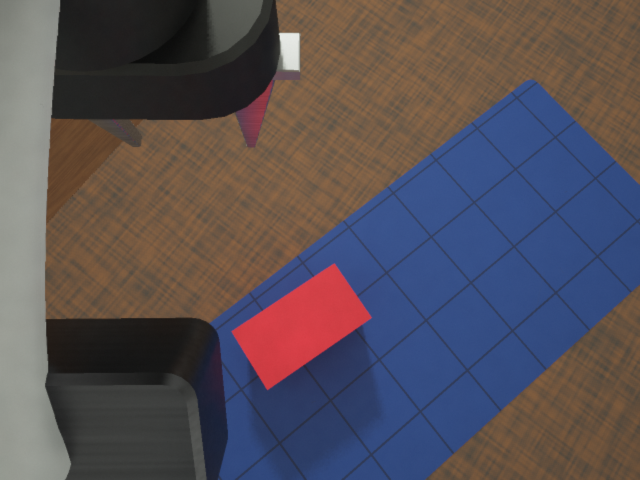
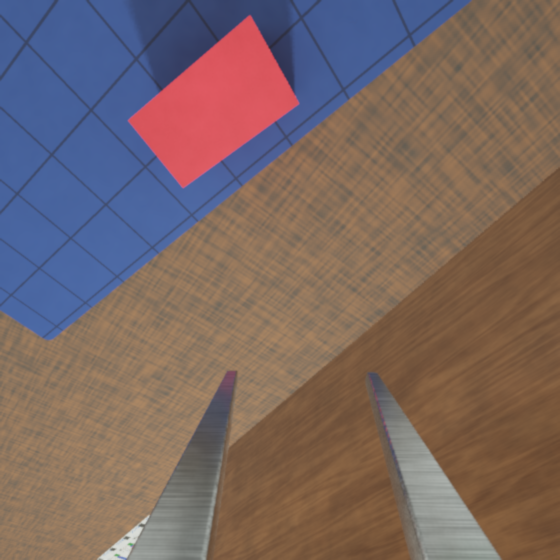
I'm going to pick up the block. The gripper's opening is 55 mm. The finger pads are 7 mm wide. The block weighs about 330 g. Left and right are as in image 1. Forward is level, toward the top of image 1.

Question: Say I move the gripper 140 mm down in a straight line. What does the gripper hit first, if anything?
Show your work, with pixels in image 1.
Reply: Path of the gripper's tip: [194, 141] to [239, 216]
Height above the table: 207 mm to 67 mm
Nothing is in the way.
Answer: Nothing
